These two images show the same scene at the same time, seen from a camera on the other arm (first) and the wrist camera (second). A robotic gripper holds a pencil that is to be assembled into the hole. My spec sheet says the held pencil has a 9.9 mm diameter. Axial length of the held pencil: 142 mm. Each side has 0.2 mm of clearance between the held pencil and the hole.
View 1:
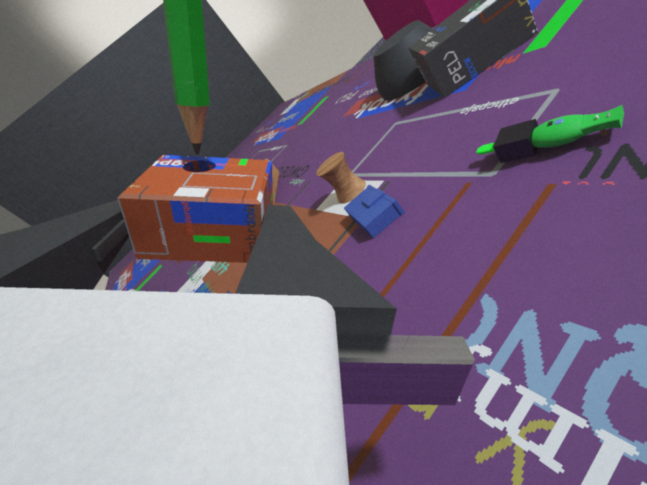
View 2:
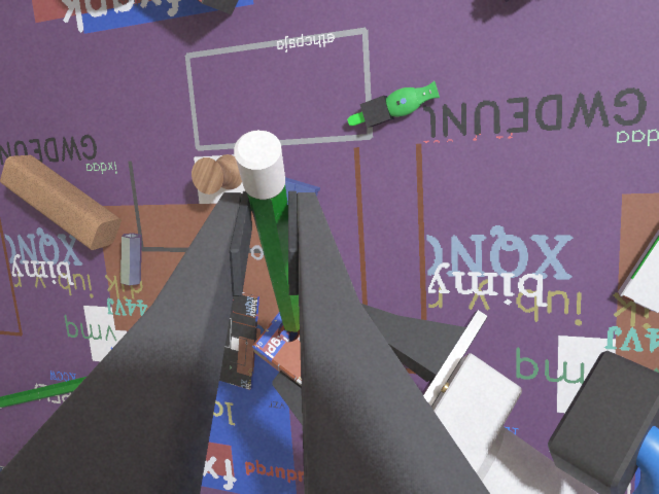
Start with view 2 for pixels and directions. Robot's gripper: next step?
Swing the pencil's tail end 3.4° to the right and 4.1° toward the bottom of the picture, pivoting on its leading end. Move the pencil 0.26 cm to the left and 0.08 cm toward the top of the picture. Then slide it straight in.
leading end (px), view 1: (197, 154)
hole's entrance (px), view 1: (199, 166)
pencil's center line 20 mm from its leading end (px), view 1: (190, 83)
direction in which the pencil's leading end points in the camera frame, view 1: [-0.08, 0.87, 0.48]
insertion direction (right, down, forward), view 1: [-0.06, 0.83, 0.56]
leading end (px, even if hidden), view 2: (294, 330)
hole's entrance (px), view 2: (289, 331)
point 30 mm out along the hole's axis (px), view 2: (288, 316)
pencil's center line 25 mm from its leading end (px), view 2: (291, 314)
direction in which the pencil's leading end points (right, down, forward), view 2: [0.01, 0.43, 0.90]
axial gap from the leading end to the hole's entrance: 0.50 cm
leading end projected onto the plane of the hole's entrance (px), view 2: (294, 332)
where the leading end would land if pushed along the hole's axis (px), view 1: (199, 169)
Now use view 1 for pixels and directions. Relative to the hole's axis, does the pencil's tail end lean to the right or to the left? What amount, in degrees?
2.8° right
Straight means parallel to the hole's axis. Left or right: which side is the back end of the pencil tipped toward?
Right
